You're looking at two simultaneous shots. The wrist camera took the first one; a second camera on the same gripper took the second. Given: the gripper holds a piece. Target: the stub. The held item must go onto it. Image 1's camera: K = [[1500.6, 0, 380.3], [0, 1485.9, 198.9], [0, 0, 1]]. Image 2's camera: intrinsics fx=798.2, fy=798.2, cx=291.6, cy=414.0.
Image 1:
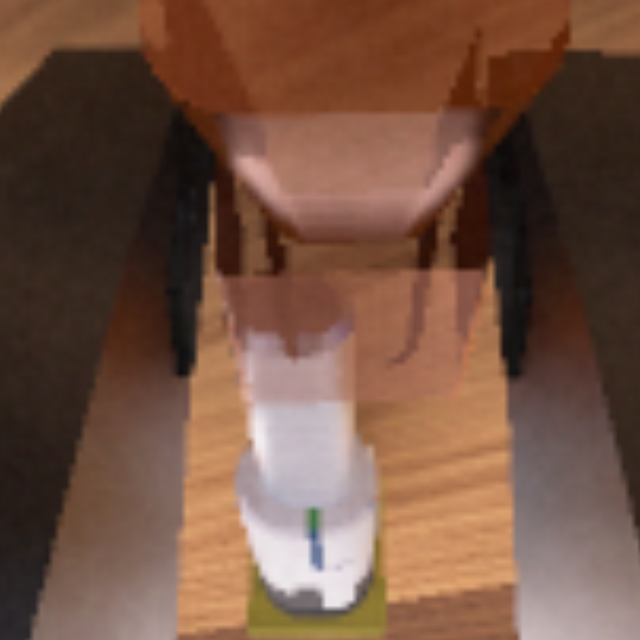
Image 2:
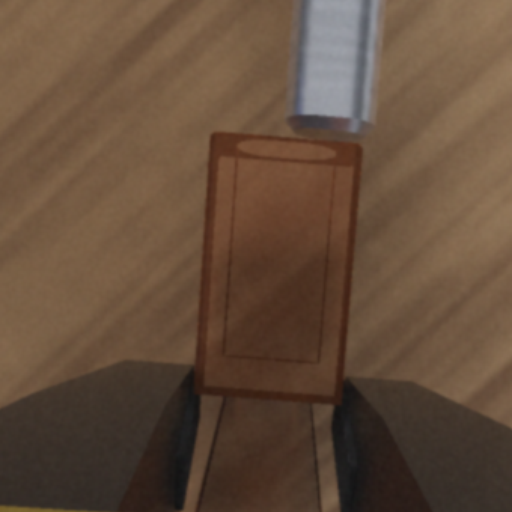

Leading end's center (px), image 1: [350, 321]
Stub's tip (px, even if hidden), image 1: [289, 307]
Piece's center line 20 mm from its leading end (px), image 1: [351, 200]
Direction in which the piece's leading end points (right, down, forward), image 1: [-0.02, 0.40, 0.92]
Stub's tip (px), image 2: [328, 135]
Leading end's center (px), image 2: [286, 150]
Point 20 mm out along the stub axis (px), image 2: [312, 337]
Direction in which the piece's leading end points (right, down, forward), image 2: [0.08, -0.99, -0.10]
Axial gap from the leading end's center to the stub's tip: 2.2 mm
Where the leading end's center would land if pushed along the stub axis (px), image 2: [288, 126]
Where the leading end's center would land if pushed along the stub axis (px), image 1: [350, 331]
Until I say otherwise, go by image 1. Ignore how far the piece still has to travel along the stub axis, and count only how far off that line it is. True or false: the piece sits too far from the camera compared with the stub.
False
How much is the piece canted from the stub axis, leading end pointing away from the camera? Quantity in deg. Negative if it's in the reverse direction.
0
